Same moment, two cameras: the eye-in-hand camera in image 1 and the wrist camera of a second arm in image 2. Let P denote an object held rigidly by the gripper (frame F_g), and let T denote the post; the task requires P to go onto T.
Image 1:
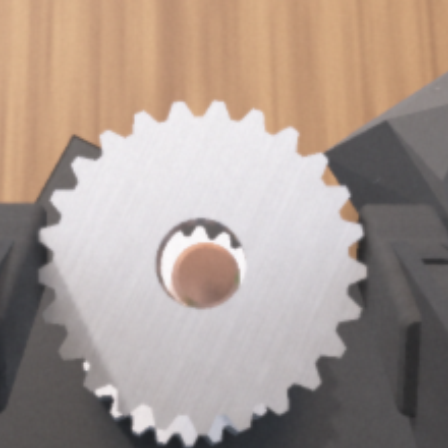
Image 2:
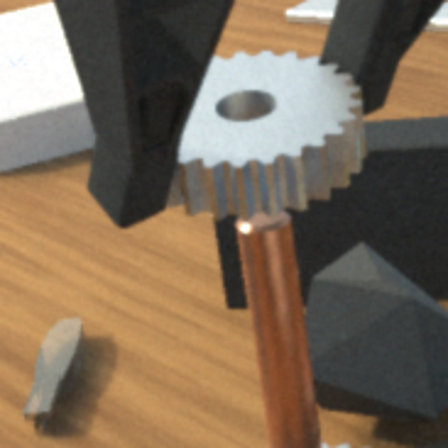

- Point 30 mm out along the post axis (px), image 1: (223,219)
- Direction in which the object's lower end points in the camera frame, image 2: [0.11, 0.90, 0.42]
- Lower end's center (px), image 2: (252,157)
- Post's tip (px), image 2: (262,216)
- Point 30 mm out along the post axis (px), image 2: (237,39)
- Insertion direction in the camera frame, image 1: [-0.05, 0.34, 0.94]
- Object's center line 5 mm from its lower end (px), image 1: (201,264)

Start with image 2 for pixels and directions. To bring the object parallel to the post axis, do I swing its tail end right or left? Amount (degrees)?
1° left
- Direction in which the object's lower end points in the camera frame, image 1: [0.04, 0.18, 0.98]
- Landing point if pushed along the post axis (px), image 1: (198,282)
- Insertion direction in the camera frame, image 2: [0.14, 0.96, 0.25]

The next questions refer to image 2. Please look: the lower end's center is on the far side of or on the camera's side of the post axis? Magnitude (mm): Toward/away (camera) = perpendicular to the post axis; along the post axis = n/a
1 mm to the camera's side
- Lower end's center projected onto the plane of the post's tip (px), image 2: (261,220)
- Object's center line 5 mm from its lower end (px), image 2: (249,130)
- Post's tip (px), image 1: (206,274)

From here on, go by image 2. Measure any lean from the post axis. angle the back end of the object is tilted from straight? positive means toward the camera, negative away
+11°

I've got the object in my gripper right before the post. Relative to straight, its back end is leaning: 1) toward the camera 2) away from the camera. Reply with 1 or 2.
1
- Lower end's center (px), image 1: (203,266)

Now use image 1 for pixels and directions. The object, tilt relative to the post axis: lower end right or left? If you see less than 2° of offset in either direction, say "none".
Right

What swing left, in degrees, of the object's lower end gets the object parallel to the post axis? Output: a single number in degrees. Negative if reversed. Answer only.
5
